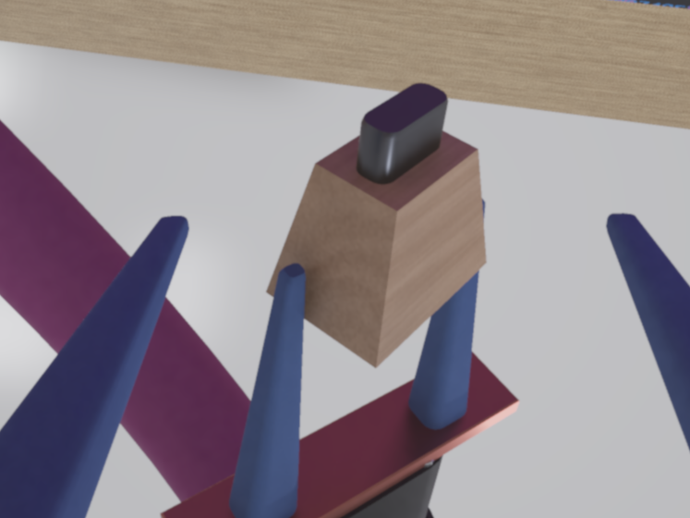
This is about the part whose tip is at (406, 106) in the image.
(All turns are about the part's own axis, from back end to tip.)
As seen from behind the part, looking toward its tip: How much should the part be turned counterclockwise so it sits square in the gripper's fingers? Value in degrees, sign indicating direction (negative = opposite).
+16.3

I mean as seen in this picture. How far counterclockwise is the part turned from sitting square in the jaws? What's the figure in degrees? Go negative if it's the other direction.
+16.3

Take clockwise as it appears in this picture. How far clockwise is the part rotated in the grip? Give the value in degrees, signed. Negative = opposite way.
-16.3

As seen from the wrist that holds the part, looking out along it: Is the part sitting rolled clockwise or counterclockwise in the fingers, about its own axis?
Clockwise
